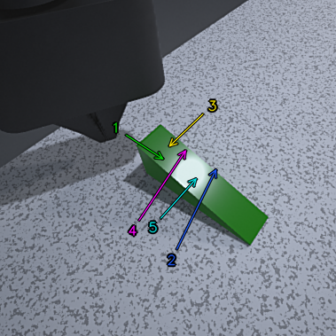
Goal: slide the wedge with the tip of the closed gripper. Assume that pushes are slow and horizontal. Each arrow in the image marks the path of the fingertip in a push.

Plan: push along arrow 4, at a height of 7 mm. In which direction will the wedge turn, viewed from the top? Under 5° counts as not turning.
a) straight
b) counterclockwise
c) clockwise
c
